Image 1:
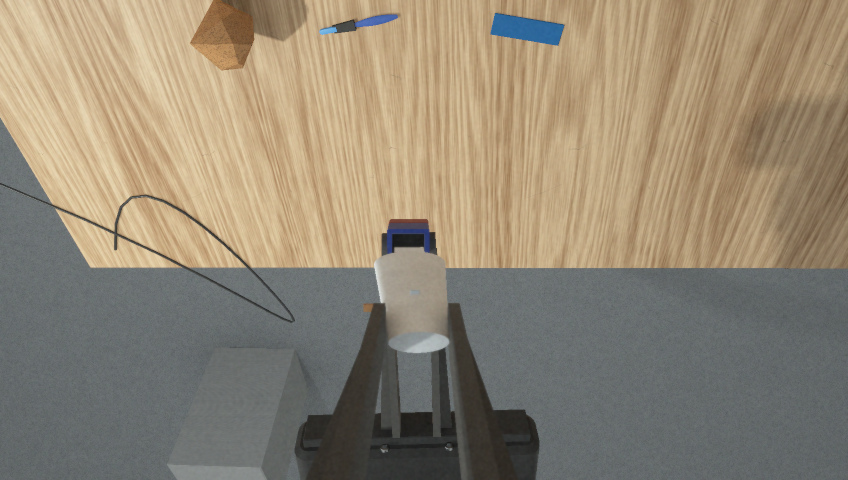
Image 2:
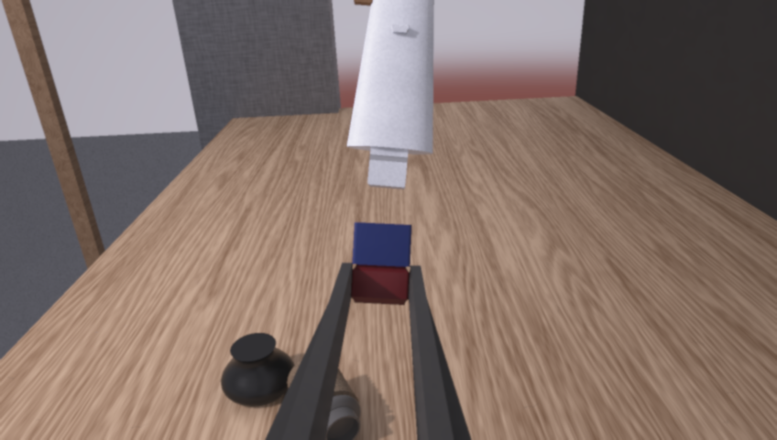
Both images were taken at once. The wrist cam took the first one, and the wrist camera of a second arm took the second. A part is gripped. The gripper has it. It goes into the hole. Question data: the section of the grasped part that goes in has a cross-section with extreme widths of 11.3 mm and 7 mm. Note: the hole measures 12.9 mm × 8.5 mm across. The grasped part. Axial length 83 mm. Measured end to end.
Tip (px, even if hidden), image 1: (408, 255)
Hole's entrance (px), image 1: (408, 244)
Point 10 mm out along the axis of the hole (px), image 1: (408, 249)
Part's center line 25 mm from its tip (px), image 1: (411, 274)
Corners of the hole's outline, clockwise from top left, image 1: (392, 234), (424, 234), (424, 254), (392, 254)
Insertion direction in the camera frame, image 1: [-0.02, -0.21, 0.98]
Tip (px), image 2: (386, 187)
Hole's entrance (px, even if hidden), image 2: (383, 224)
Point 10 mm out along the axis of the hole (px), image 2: (385, 192)
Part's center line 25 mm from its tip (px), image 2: (393, 106)
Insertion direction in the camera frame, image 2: [-0.05, 1.00, -0.07]
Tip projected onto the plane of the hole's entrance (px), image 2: (384, 224)
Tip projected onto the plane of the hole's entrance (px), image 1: (409, 248)
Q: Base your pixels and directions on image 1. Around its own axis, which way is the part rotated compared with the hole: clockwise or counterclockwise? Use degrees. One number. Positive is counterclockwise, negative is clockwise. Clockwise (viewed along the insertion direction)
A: 0
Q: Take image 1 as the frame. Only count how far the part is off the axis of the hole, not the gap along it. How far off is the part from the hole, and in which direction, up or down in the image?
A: 1.9 mm down
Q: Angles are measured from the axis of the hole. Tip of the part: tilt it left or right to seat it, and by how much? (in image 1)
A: Right by 2°
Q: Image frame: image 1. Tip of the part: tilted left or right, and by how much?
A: Left by 2°
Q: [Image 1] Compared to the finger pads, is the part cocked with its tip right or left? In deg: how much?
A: 3° left
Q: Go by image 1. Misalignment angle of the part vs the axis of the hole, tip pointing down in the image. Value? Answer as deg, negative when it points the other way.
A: -2
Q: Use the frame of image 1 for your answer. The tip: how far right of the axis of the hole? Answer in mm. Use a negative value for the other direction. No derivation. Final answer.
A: 0.3
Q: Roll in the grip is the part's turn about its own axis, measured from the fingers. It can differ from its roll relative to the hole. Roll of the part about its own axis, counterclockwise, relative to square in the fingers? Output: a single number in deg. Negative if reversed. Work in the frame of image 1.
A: 0
